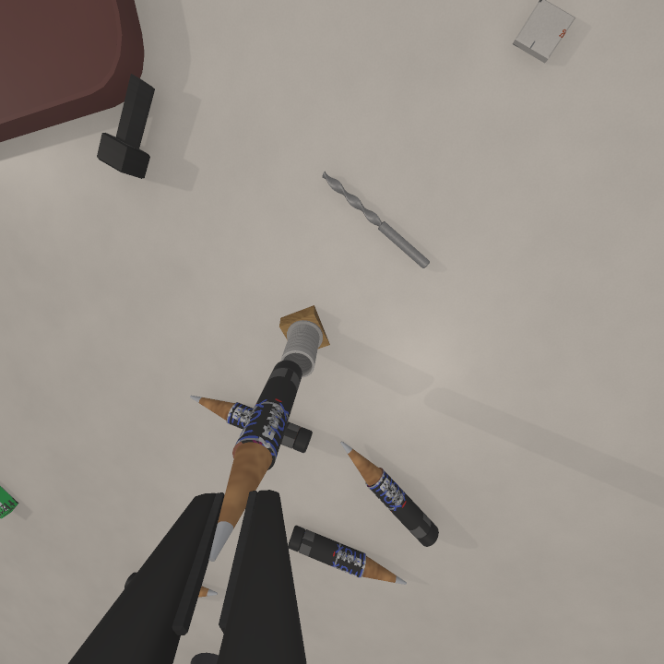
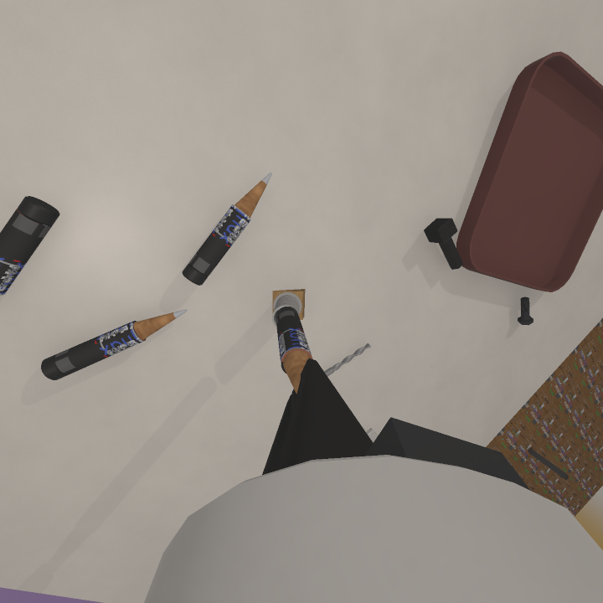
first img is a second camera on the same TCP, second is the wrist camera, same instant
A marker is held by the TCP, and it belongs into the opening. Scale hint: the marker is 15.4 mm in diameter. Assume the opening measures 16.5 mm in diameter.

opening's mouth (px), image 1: [297, 365]
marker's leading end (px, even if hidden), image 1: [288, 372]
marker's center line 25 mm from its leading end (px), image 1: [276, 400]
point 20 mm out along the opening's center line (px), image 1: [290, 390]
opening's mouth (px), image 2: [285, 318]
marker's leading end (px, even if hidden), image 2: [287, 316]
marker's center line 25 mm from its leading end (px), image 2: [290, 332]
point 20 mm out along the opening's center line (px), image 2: [283, 329]
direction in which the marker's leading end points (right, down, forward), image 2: [-0.13, -0.33, 0.94]
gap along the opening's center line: 0.6 cm
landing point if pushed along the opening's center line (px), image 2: [287, 313]
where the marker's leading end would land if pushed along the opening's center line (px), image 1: [290, 365]

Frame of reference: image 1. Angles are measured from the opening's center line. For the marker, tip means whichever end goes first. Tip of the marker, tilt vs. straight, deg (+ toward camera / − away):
-8°

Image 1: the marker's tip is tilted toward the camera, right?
no

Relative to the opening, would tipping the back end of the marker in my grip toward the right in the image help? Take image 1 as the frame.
Yes

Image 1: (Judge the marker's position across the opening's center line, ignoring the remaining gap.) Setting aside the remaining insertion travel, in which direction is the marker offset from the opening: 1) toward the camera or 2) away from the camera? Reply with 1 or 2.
2

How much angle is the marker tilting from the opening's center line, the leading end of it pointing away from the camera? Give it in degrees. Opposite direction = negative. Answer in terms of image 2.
-1
